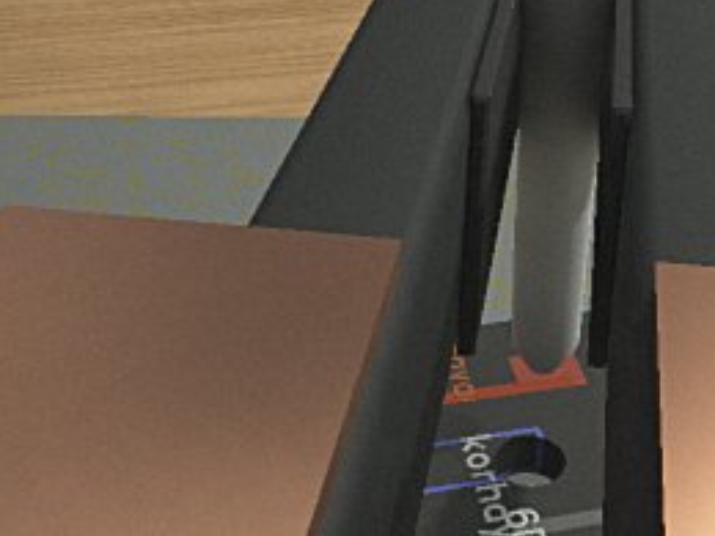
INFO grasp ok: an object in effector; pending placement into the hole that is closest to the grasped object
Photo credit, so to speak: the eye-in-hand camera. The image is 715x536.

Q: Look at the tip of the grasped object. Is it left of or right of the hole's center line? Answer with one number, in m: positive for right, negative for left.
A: +0.0006
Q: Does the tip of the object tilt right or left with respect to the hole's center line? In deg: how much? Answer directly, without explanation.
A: 1 deg right
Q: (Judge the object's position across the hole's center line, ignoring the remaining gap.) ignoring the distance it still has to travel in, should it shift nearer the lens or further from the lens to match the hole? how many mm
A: nearer the lens, 5.8 mm
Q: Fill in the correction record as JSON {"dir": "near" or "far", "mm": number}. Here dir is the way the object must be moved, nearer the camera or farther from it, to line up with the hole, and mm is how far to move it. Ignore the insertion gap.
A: {"dir": "near", "mm": 5.8}
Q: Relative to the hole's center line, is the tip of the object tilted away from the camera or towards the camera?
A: Away
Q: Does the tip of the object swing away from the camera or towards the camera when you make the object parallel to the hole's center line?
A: Towards
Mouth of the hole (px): (530, 460)
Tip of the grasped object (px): (543, 358)
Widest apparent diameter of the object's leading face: 37 px
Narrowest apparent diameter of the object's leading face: 32 px
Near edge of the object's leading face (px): (541, 374)
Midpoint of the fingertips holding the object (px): (567, 27)
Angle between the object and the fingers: 70 deg
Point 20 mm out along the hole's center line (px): (541, 318)
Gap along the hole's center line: 0.0102 m
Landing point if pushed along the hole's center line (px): (537, 427)
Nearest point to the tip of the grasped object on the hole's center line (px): (535, 388)
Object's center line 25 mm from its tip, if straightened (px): (558, 176)
